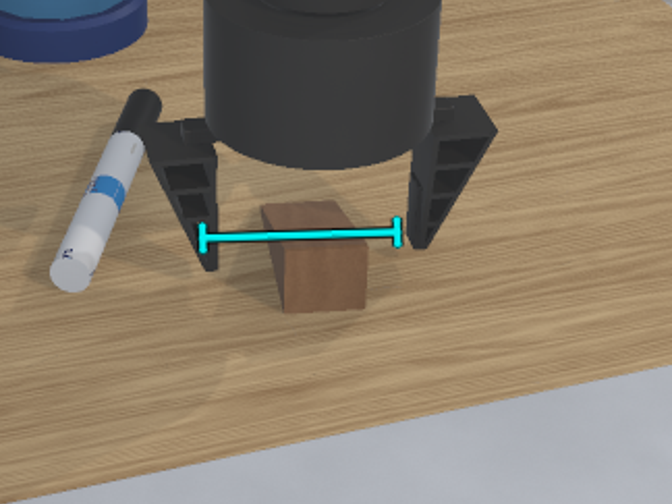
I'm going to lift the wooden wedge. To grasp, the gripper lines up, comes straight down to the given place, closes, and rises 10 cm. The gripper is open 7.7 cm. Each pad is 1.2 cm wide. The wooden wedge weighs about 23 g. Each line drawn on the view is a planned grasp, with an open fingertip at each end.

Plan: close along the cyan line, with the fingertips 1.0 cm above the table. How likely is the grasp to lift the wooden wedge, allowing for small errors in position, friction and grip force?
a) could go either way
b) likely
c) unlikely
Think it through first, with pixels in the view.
Open fingertips: (202, 238) and (397, 232)
Way in: clear.
The fingers overlap it by 0.8 cm from their tips.
Width at the pads: 3.1 cm
Once gripped, the pads press on it head-on.
Weight: about 23 g
Center of mass: (314, 250), 1.1 cm horizontally from the middle of where it's gripped
The pads can hold that.
Answer: b
